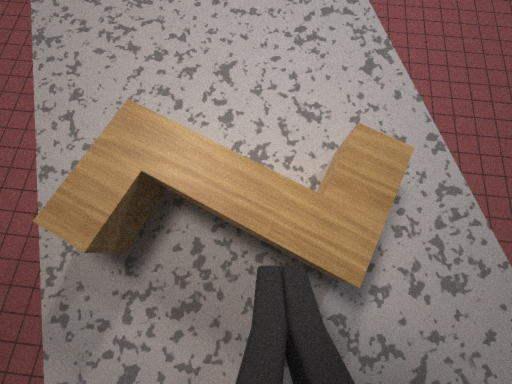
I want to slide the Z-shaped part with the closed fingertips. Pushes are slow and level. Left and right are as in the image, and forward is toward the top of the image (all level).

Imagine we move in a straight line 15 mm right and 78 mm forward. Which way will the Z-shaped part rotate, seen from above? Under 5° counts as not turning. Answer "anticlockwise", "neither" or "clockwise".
anticlockwise
